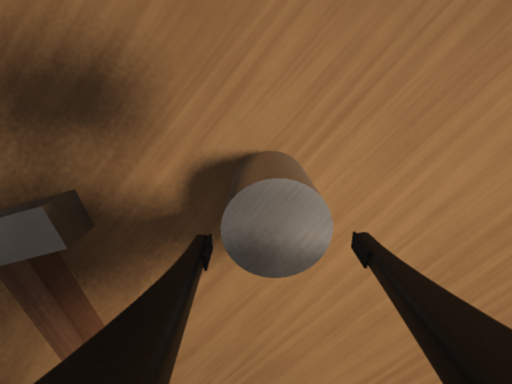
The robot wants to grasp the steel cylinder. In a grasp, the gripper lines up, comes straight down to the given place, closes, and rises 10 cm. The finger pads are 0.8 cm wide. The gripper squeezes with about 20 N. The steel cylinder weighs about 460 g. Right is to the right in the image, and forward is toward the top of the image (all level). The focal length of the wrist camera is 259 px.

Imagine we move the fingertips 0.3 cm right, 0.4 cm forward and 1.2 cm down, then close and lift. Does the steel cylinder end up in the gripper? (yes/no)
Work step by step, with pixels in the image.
Open fingertips: (221, 221) and (349, 219)
Their height above the table: 2.2 cm
Way in: clear.
The fingers overlap it by 2.5 cm from their tips.
Width at the pads: 3.8 cm
Once gripped, the pads press on it about 10° from head-on.
Weight: about 460 g
Center of mass: (272, 205), 0.8 cm horizontally from the middle of where it's gripped
The pads can hold that.
Answer: yes
